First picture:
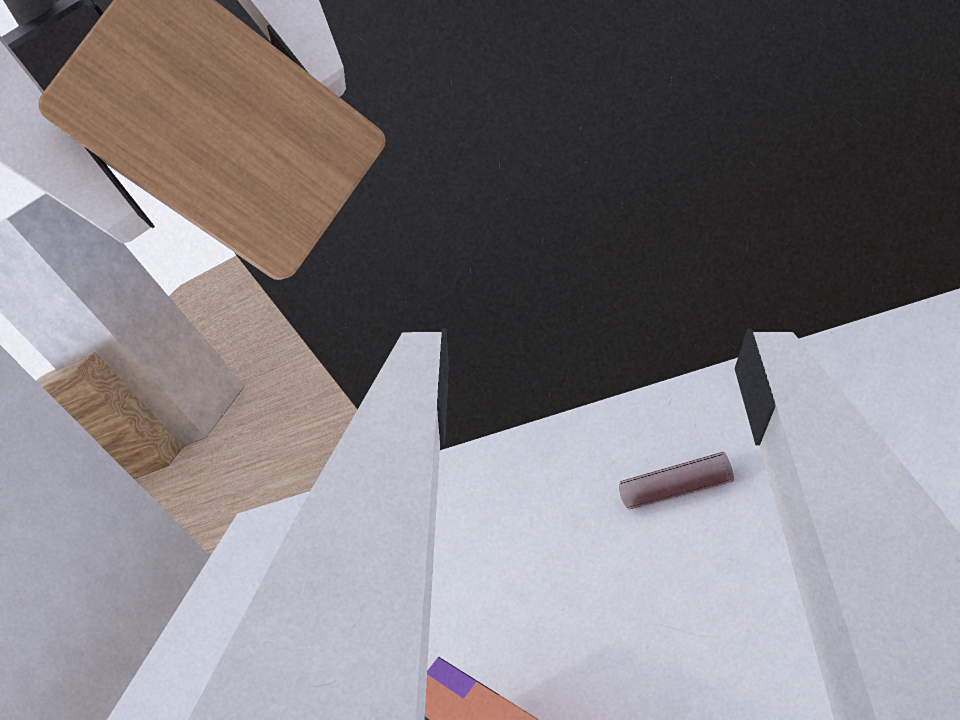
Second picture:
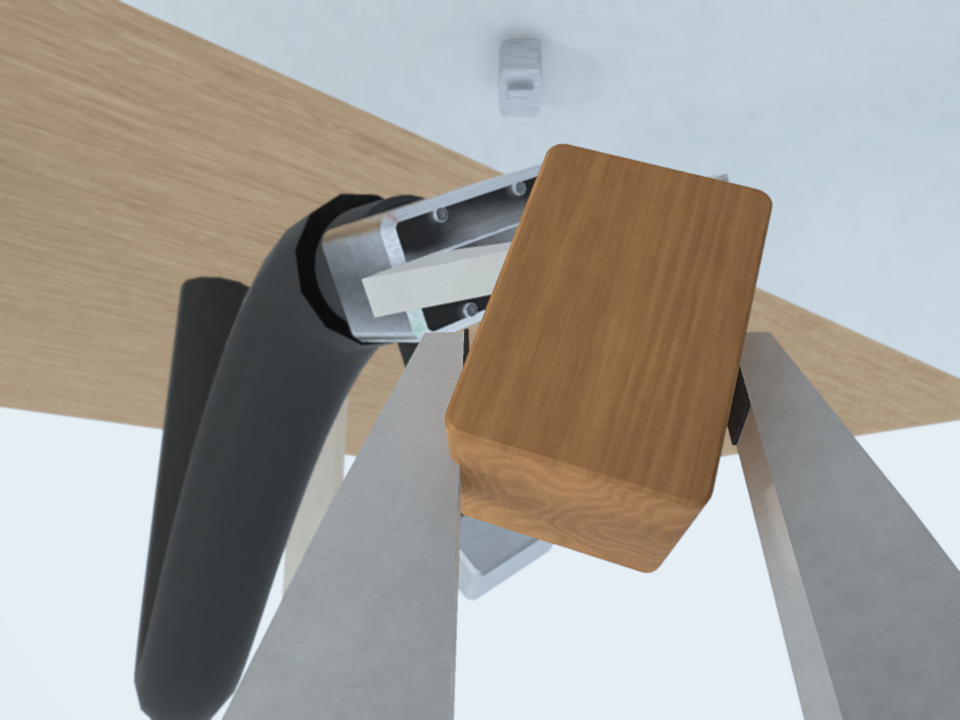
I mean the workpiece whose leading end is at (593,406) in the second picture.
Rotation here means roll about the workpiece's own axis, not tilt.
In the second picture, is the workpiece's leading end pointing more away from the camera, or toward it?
away
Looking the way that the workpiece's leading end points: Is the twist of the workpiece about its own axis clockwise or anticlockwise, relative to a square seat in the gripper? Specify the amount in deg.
18.0° clockwise
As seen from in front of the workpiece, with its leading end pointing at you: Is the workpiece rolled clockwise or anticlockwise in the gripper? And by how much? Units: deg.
18.0° anticlockwise
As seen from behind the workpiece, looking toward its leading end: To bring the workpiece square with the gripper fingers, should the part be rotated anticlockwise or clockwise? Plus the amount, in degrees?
18.0° anticlockwise
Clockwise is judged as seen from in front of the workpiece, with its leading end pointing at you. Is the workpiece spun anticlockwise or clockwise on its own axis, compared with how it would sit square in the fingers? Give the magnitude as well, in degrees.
18.0° anticlockwise
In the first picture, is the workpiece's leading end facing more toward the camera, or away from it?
toward
